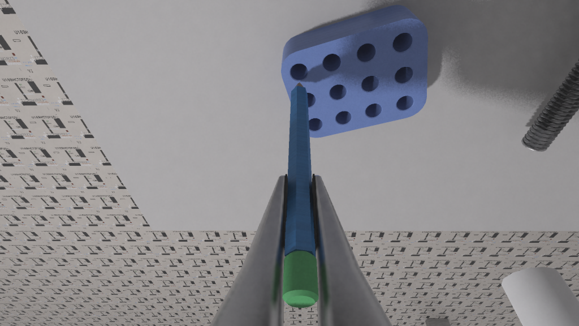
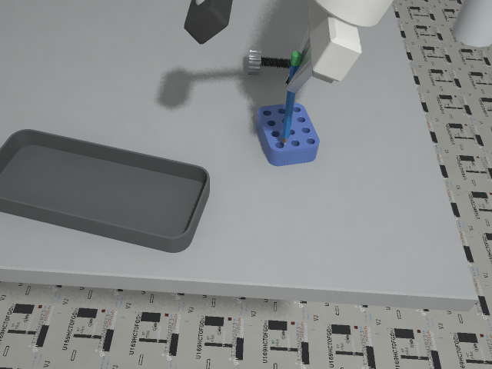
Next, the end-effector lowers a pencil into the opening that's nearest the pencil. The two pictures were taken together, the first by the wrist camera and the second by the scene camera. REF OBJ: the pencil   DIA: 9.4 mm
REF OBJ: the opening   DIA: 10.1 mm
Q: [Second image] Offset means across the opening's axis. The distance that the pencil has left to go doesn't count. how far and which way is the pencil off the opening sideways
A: 5.7 mm right

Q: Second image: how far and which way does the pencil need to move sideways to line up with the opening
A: 5.7 mm left
